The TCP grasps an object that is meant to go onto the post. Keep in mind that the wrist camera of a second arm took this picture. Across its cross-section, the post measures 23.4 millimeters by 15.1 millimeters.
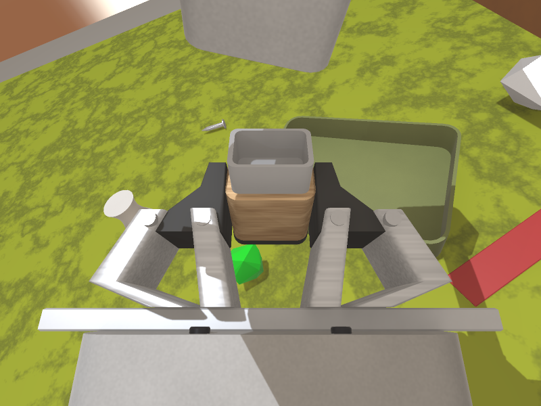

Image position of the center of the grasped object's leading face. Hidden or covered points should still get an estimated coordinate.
(262, 29)
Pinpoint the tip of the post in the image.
(270, 146)
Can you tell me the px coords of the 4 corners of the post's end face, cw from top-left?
(230, 128), (310, 128), (314, 166), (226, 166)
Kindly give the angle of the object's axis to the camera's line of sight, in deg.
57 deg
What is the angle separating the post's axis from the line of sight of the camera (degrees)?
46 deg
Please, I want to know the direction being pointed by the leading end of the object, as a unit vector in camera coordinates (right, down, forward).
[-0.13, 0.44, 0.89]
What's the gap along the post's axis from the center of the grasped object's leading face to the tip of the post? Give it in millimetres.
30.0 mm
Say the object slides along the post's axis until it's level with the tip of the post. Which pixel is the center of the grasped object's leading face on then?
(264, 141)
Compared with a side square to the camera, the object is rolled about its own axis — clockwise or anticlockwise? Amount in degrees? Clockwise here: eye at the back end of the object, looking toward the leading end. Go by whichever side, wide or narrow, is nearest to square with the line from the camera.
clockwise, 5 deg
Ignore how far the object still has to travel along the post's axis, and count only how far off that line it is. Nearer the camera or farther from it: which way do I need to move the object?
Nearer the camera.
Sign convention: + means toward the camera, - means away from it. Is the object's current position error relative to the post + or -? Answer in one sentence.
The error is -.
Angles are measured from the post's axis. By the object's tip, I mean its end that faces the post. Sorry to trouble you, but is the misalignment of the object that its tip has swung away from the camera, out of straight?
Yes
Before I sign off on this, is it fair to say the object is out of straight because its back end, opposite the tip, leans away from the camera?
No
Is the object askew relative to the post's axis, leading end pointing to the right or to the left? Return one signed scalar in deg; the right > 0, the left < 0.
-7
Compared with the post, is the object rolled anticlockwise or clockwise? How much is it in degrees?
clockwise, 8 deg
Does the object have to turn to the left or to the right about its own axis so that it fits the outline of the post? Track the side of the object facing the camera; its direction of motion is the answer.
right
